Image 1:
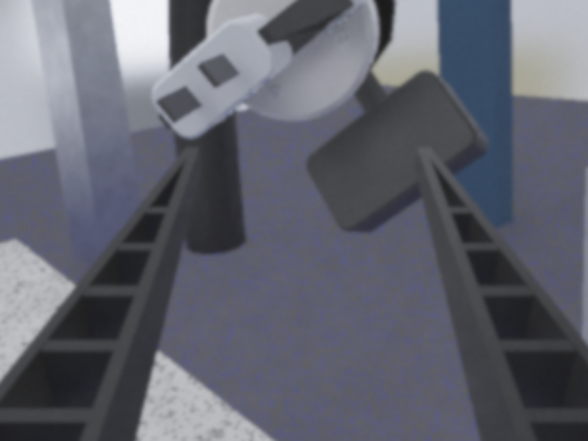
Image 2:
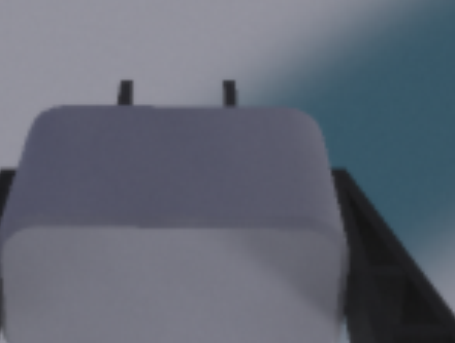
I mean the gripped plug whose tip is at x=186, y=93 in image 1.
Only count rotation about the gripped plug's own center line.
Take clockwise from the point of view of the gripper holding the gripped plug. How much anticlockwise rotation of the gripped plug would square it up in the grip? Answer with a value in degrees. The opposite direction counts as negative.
0
